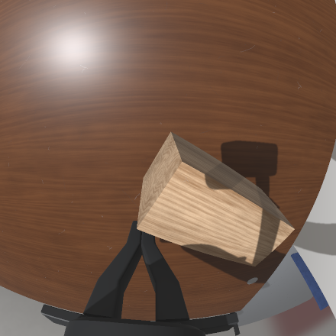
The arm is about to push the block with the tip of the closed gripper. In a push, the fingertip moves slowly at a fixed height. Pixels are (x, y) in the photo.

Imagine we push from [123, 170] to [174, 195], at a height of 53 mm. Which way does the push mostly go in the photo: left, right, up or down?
right

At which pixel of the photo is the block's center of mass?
[218, 203]

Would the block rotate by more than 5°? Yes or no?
No
